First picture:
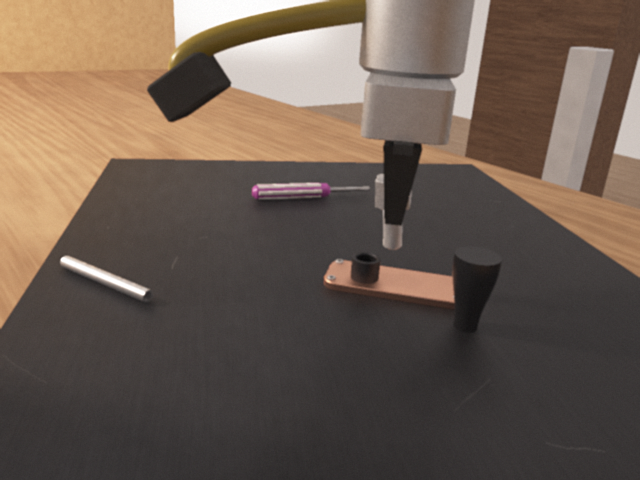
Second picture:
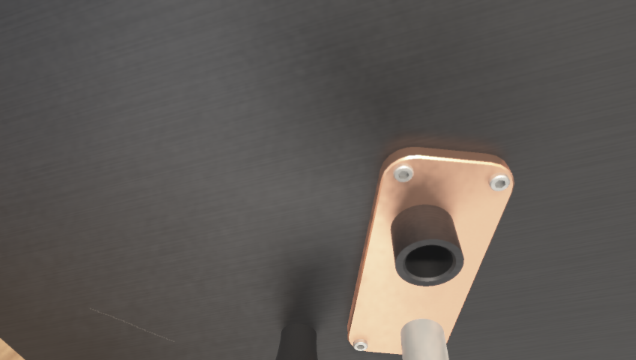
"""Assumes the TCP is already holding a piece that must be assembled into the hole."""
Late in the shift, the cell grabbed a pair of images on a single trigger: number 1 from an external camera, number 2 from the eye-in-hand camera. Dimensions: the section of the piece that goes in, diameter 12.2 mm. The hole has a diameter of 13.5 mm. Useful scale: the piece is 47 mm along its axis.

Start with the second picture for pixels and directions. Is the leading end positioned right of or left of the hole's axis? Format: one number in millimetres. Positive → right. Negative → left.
-5.5

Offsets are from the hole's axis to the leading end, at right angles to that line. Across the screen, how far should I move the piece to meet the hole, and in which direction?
5.5 mm to the right

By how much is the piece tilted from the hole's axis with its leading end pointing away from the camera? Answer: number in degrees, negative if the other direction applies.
6

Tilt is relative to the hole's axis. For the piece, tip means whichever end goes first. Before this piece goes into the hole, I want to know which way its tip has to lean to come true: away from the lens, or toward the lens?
Toward the lens

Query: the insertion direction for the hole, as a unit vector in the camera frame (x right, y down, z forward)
[0.04, -0.60, 0.80]

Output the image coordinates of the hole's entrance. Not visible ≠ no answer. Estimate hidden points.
[429, 263]

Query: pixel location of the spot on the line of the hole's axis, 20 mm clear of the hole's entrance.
[441, 323]

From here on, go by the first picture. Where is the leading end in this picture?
[392, 246]

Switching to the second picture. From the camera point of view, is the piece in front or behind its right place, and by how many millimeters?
Behind, 15.3 mm

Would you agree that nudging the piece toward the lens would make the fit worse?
No

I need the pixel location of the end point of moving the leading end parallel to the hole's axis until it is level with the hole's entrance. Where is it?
[416, 300]

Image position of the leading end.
[421, 330]

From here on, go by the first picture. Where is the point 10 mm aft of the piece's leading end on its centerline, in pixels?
[392, 232]

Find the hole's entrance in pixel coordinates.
[366, 257]

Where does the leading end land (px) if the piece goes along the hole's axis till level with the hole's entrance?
[390, 261]

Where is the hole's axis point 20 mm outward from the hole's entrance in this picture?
[369, 229]
